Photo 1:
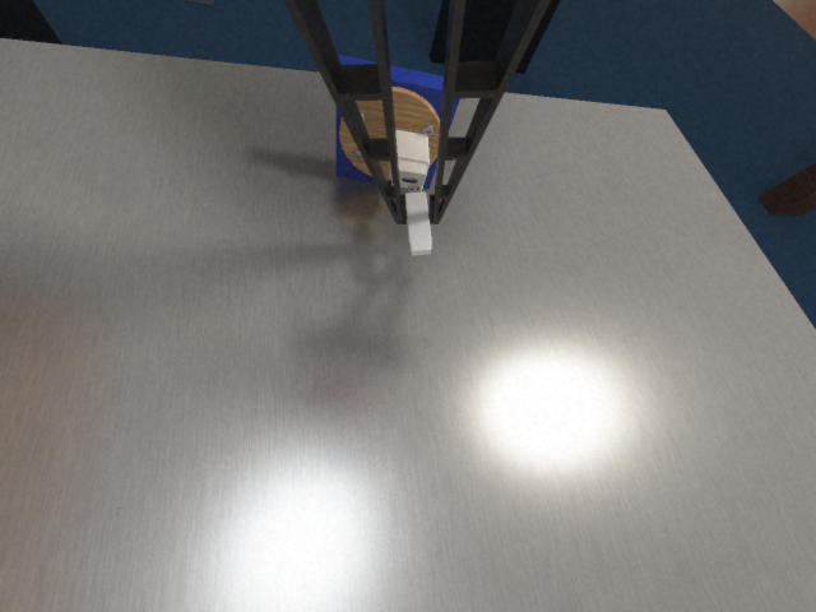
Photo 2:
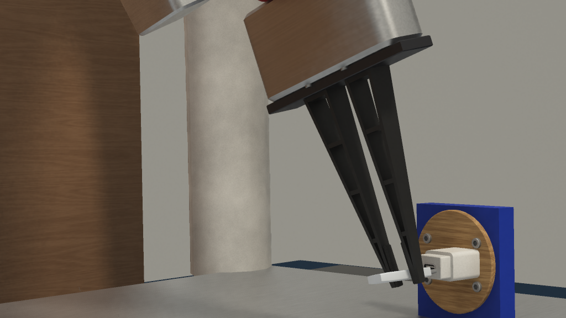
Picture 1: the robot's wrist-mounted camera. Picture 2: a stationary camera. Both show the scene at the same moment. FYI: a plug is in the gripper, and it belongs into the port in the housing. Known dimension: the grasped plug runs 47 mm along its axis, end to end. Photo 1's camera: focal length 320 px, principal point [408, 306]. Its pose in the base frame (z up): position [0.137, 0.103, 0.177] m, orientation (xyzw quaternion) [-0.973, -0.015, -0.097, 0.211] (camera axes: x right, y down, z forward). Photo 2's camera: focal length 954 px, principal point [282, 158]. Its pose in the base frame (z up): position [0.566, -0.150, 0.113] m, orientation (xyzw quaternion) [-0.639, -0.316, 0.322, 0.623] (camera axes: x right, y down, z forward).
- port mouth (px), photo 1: [408, 180]
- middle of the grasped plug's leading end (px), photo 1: [414, 186]
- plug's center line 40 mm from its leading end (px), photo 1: [420, 241]
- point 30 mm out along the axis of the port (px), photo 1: [409, 221]
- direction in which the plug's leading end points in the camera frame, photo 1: [-0.07, -0.91, 0.41]
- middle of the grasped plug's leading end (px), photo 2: [431, 271]
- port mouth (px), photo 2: [429, 266]
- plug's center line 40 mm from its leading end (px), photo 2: [383, 278]
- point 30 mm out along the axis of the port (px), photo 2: [391, 271]
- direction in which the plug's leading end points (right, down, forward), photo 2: [0.77, -0.01, 0.64]
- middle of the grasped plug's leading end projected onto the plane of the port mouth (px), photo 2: [434, 271]
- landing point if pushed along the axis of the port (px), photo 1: [414, 184]
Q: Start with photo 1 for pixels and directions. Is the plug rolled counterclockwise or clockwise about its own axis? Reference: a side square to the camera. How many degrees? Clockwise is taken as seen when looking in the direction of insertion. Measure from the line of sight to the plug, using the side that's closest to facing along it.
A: Can't tell exactly from this view: probably between 15° clockwise and 13° counterclockwise. A closer look or another angle would help.
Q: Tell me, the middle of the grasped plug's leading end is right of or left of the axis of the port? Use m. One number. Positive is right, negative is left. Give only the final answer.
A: 0.0033
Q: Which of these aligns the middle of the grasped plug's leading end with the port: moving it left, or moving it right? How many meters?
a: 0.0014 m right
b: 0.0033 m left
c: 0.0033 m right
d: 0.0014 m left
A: b
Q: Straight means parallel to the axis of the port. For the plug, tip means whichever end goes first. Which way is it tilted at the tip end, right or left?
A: left
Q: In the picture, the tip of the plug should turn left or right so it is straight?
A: right
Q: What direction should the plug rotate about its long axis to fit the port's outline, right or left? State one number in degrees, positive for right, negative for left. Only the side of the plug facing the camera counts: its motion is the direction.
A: 13
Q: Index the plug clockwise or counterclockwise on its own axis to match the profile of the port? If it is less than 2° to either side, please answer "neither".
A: clockwise
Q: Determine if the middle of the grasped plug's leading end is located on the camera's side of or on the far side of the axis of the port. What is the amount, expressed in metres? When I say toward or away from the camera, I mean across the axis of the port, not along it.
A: far side, 0.0030 m
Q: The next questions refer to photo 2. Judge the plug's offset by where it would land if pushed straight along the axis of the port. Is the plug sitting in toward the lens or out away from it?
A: in
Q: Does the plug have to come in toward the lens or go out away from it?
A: out
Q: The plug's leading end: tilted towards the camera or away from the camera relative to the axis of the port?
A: away
